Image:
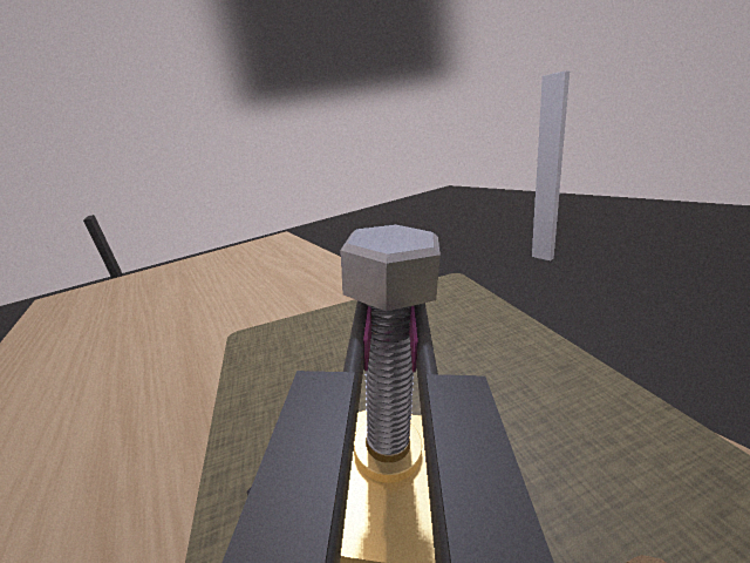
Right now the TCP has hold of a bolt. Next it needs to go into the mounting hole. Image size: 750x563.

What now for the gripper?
It's lined up and straight, so guide it straight in.

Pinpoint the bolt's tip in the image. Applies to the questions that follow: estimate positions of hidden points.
(388, 437)

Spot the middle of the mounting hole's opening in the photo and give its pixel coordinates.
(388, 441)

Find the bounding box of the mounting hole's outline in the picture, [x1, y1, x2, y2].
[365, 423, 410, 462]

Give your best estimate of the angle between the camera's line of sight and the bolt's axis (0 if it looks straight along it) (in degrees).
39

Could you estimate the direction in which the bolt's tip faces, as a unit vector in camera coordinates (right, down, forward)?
[0.00, 0.91, 0.42]

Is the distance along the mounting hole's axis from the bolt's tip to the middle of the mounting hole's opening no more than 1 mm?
no

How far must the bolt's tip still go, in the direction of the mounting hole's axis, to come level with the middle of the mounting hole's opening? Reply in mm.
3.2 mm

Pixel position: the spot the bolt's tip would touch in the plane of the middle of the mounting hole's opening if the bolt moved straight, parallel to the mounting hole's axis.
(388, 442)

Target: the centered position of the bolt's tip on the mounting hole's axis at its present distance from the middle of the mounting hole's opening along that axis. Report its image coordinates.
(388, 436)
